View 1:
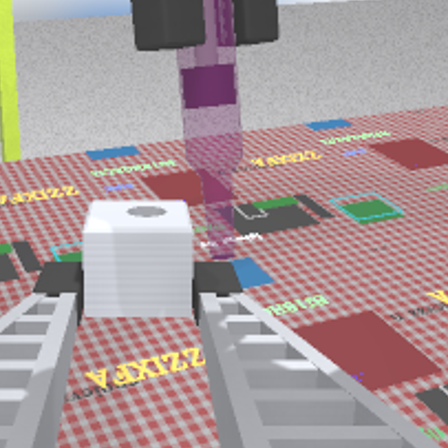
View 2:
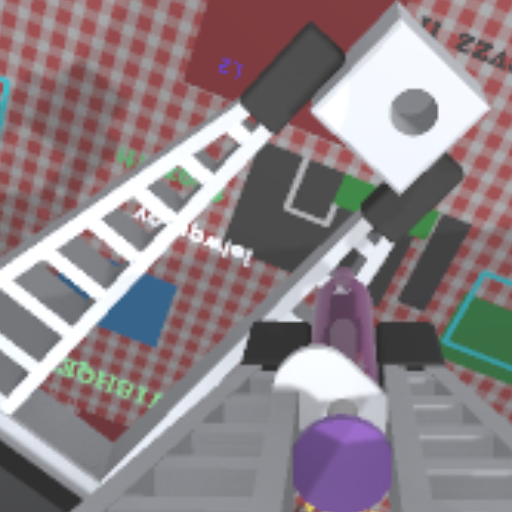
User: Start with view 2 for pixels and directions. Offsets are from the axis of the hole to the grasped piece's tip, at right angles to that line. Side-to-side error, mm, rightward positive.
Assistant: -13.2 mm

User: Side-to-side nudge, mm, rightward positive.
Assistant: 13.2 mm

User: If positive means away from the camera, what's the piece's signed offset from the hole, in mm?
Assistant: +28.2 mm

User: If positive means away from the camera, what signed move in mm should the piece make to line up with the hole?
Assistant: -28.2 mm

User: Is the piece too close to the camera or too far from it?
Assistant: Too far

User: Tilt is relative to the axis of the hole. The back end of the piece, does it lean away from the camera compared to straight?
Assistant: No
